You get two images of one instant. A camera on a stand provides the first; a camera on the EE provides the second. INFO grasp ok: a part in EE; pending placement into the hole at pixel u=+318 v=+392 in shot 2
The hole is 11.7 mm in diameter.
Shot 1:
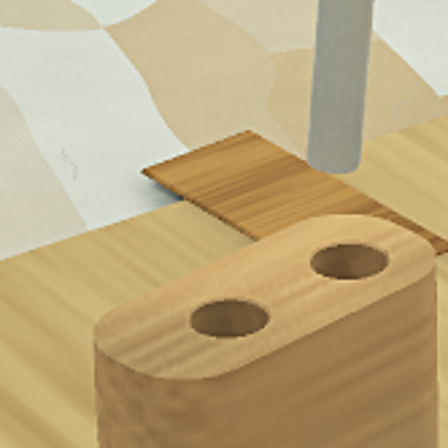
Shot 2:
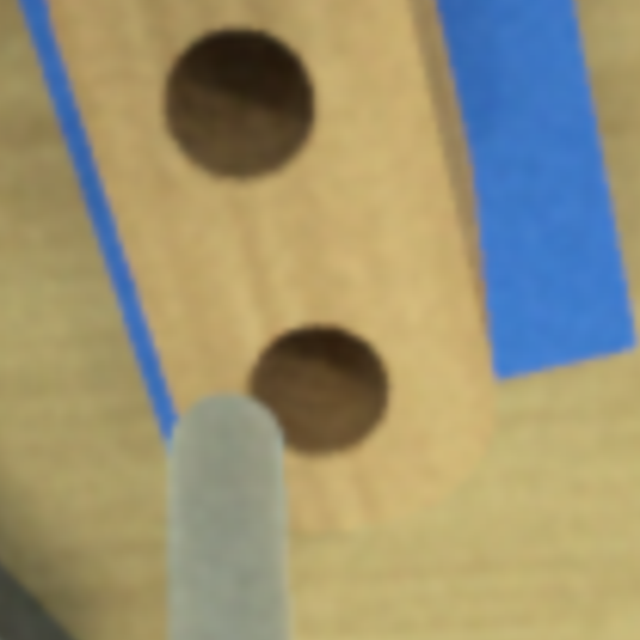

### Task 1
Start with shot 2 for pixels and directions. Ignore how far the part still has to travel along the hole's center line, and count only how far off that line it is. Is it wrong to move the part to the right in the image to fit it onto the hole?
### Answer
No
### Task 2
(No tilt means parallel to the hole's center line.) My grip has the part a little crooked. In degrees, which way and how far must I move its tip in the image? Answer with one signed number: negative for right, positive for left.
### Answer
-4°
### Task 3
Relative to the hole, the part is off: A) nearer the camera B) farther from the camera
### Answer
A
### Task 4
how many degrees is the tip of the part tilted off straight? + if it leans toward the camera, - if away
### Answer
+8°
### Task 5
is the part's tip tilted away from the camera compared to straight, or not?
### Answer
no
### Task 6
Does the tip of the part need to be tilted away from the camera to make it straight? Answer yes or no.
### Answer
yes
